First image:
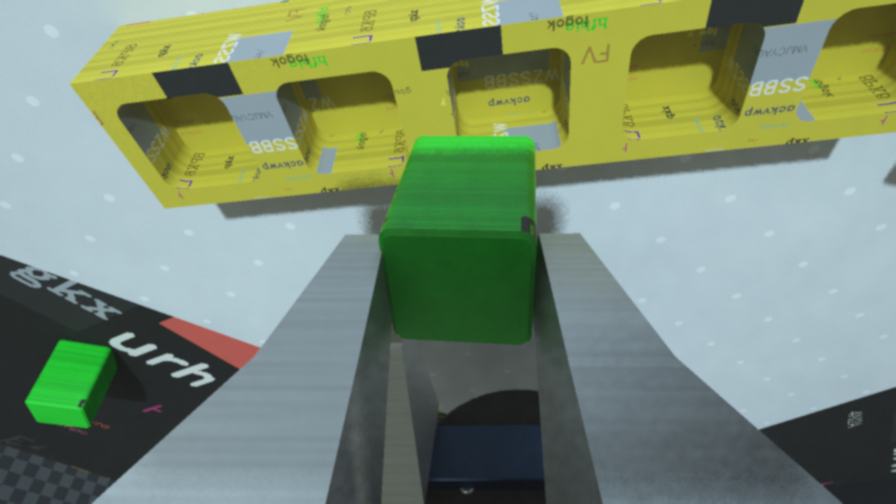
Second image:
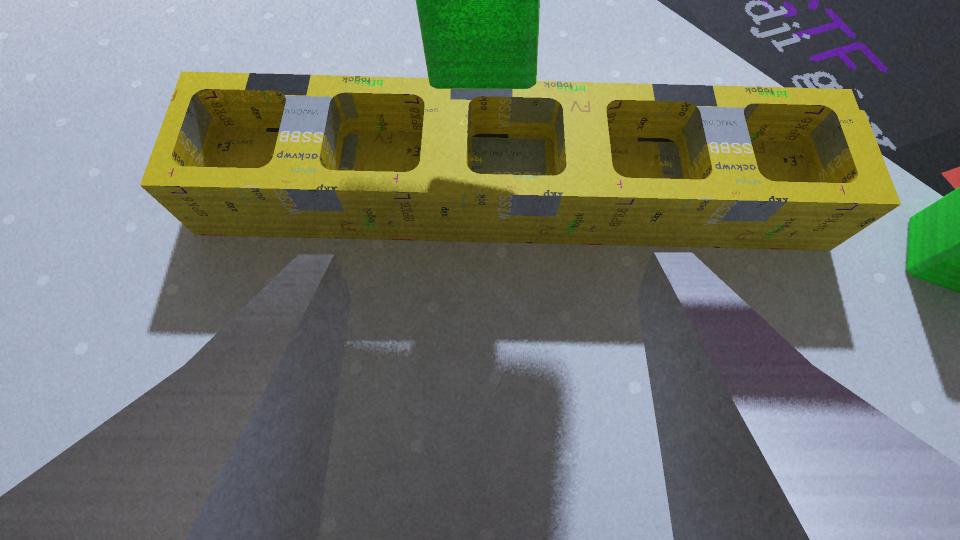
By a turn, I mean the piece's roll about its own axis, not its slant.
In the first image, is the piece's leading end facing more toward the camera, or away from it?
Away
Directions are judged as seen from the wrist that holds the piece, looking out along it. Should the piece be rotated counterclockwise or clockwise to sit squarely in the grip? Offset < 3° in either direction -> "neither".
neither
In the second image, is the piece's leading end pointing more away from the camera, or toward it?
Away
